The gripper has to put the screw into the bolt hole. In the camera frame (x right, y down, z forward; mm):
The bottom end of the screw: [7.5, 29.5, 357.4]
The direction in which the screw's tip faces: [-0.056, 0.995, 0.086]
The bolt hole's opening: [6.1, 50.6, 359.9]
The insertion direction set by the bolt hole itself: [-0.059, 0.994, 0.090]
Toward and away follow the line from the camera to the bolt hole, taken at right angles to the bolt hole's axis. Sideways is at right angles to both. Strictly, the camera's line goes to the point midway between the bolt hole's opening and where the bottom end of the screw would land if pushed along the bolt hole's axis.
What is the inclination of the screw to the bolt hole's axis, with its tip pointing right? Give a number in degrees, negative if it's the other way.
0
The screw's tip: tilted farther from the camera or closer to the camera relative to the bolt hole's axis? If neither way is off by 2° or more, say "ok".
ok
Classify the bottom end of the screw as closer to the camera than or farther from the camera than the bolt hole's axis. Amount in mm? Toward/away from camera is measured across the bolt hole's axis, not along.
1 mm closer
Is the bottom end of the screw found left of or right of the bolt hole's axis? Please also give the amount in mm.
0 mm
